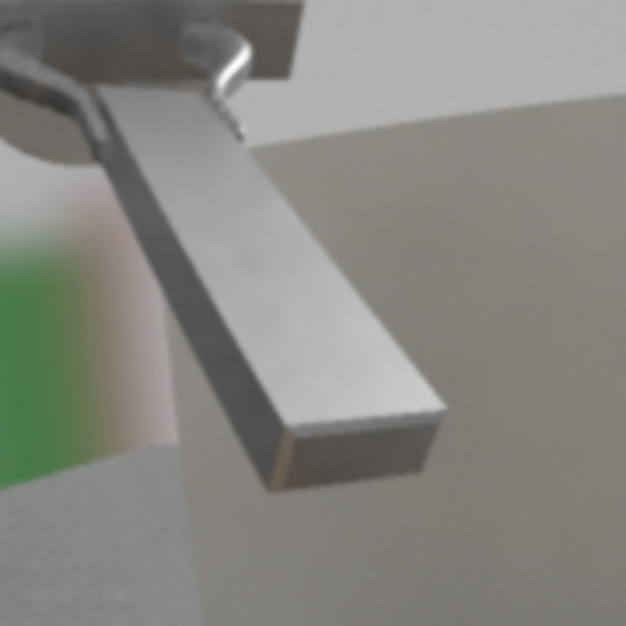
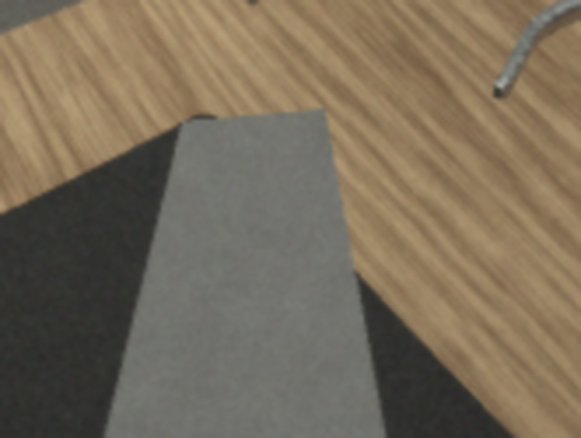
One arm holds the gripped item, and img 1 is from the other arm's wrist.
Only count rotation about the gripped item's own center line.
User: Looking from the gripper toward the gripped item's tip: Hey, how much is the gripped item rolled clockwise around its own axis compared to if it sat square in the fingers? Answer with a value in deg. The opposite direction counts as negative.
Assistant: -5
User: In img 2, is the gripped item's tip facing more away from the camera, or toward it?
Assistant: Away
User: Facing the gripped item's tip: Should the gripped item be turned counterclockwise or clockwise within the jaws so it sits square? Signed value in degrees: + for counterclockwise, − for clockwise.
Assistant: 5
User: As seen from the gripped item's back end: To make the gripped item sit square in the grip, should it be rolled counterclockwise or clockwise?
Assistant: Clockwise
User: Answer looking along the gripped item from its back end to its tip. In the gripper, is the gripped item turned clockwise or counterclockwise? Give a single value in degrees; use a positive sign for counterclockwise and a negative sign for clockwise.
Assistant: 5
